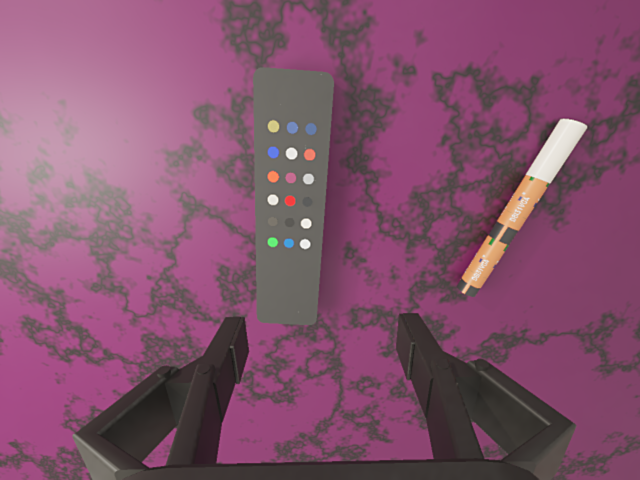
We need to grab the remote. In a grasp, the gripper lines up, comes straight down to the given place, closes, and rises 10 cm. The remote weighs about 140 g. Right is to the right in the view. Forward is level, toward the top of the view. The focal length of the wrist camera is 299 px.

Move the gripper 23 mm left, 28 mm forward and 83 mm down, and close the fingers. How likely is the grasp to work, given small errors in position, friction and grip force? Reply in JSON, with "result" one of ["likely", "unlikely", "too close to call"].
{"result": "too close to call"}
